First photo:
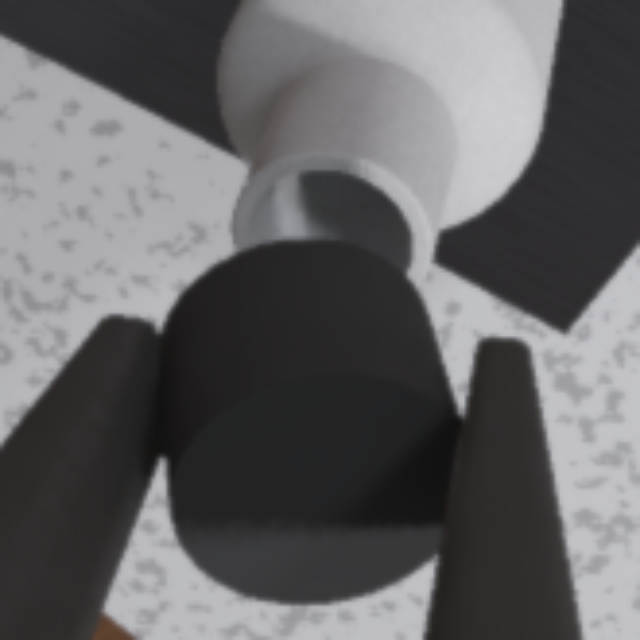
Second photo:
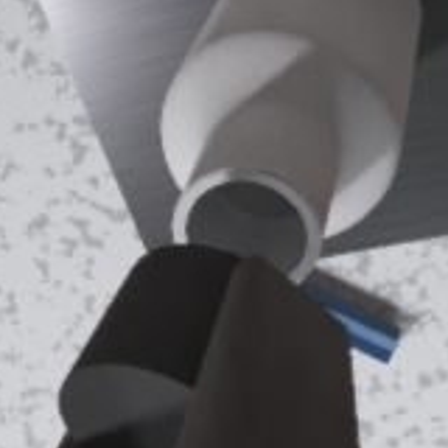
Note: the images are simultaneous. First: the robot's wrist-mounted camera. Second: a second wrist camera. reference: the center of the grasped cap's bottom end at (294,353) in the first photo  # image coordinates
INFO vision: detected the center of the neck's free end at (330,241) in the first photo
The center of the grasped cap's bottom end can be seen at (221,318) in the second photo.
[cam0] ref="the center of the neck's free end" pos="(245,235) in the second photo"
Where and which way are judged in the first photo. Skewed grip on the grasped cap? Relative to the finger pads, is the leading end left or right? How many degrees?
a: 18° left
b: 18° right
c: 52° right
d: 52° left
a
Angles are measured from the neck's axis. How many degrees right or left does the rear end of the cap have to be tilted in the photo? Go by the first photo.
17° left.
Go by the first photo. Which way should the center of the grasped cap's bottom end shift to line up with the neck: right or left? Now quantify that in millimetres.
0.0 mm
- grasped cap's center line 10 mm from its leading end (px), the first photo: (310,434)
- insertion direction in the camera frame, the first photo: [0.09, -0.69, 0.72]
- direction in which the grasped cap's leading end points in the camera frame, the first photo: [-0.22, -0.68, 0.70]
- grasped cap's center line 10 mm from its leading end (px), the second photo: (184,388)
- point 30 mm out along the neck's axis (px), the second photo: (193,392)
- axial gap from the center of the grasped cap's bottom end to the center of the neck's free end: 16.6 mm
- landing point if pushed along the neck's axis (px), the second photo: (248,239)
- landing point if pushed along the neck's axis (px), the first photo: (332,236)
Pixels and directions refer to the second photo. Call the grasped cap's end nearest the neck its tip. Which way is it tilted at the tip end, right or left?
right
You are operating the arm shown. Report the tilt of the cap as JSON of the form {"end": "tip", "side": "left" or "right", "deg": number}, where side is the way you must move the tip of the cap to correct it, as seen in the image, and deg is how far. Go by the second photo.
{"end": "tip", "side": "left", "deg": 8}
